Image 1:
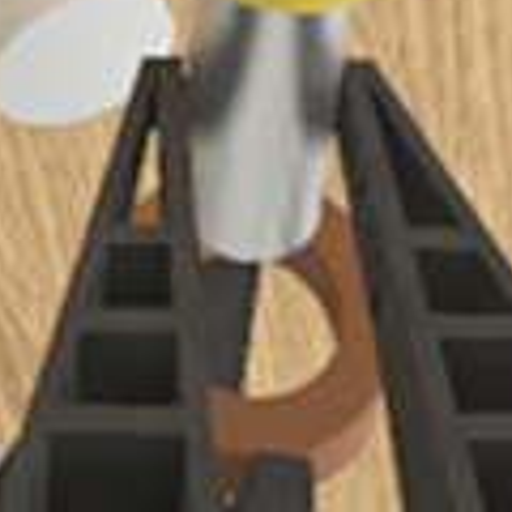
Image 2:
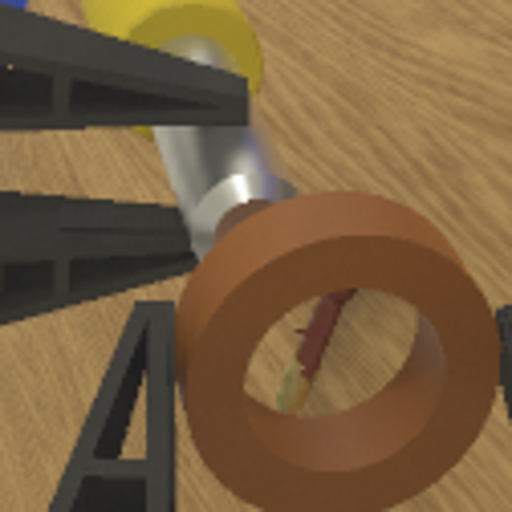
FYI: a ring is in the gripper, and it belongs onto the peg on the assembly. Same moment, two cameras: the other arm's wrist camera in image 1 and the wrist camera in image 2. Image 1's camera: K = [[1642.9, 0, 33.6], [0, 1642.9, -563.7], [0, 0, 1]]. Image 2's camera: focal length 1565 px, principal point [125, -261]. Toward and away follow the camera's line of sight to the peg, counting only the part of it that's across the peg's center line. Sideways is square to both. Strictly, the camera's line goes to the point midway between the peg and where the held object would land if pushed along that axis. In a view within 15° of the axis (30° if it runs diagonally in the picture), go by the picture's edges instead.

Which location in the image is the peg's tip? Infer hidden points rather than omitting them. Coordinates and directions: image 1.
[246, 204]
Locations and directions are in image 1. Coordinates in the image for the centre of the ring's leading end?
[247, 299]
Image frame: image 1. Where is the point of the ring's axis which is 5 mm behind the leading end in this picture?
[244, 327]
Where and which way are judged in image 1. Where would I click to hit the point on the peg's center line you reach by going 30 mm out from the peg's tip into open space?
[226, 379]
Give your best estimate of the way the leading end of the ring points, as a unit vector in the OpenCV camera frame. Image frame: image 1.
[0.00, -0.84, -0.54]
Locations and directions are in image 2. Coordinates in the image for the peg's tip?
[254, 237]
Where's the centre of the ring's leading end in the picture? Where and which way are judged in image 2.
[322, 329]
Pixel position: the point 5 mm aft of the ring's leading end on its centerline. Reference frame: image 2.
[336, 362]
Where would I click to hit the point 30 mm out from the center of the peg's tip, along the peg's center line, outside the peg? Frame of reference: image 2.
[330, 419]
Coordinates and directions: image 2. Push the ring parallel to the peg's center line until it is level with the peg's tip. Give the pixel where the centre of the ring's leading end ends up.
[274, 223]
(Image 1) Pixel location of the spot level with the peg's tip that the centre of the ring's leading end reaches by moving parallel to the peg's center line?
[261, 183]
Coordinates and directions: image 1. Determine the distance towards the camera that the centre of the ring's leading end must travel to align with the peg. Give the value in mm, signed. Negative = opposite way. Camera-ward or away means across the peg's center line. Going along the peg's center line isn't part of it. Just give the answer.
+2.4
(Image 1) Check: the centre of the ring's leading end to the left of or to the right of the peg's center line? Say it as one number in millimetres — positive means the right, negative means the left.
+1.1
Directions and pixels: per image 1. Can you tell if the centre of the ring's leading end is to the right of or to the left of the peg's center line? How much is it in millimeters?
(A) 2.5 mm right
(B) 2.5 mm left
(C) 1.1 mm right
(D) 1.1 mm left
C
